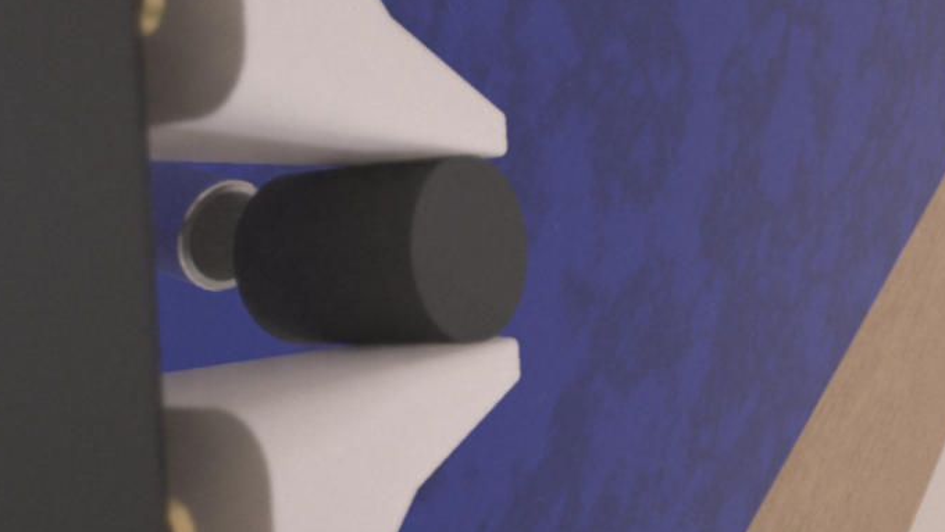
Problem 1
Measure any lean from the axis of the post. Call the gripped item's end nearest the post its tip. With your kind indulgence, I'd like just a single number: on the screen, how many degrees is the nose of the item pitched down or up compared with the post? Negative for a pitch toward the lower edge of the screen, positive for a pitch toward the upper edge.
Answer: -15°
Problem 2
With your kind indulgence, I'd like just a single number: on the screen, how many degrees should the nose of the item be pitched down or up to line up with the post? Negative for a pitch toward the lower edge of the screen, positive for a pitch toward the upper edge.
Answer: +15°
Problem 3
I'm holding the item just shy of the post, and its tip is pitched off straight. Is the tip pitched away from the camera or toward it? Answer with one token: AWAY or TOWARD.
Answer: AWAY
